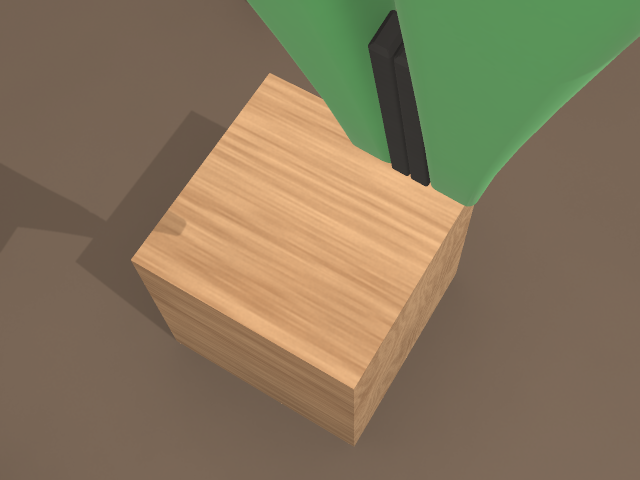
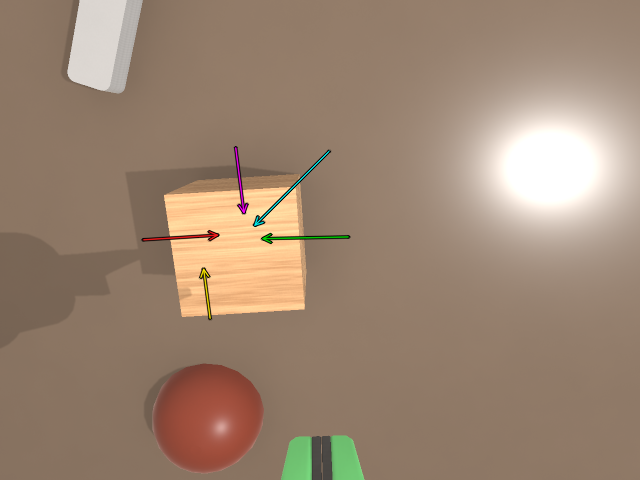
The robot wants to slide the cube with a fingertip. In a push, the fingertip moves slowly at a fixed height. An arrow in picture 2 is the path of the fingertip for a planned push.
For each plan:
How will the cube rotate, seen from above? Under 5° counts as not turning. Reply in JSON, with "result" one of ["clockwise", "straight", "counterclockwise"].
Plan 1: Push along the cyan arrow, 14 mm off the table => {"result": "counterclockwise"}
